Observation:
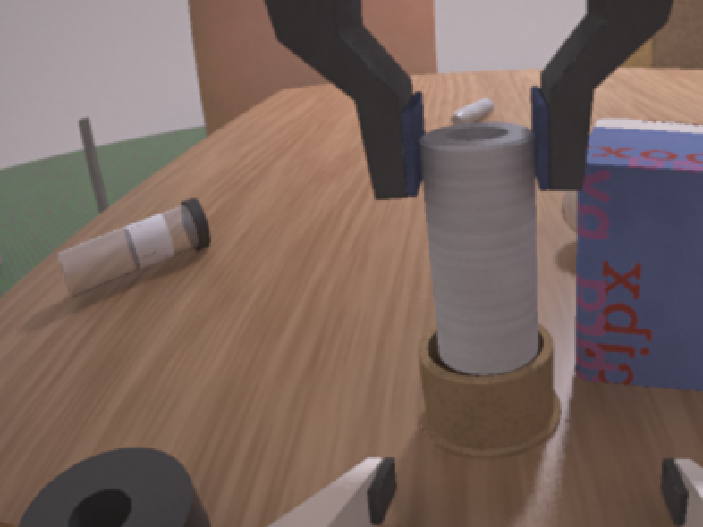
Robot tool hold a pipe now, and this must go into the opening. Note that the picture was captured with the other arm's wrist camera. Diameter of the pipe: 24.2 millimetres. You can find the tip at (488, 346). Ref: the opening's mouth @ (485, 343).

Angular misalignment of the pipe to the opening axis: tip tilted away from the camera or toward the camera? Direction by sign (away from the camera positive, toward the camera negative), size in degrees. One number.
0.0
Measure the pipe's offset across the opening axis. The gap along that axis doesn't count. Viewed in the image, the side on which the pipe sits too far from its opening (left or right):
Right
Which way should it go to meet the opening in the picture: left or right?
Left
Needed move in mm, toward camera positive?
-2.0 mm
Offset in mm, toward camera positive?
2.0 mm
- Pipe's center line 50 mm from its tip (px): (477, 143)
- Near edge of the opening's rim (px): (487, 376)
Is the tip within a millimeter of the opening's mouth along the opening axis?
Yes
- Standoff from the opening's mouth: 0.1 mm
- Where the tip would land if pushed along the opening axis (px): (488, 347)
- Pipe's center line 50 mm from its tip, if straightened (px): (477, 143)
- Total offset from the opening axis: 2.1 mm
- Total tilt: 0.0°
